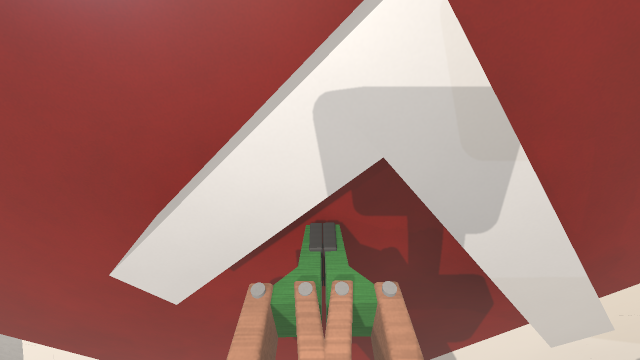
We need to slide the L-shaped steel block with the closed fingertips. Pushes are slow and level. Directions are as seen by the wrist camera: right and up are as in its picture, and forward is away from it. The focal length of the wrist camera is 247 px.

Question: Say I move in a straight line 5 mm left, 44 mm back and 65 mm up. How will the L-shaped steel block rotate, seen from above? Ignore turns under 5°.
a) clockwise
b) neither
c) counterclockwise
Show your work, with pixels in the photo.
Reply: The push goes from [322, 242] to [307, 47].
In the photo, it goes mostly up.
The center of mass is at [402, 209]. Projected to the push's height, it's at [395, 192].
The push's line passes left of the center of mass.
Pushing up, left of the center of mass, turns it clockwise.
Answer: a
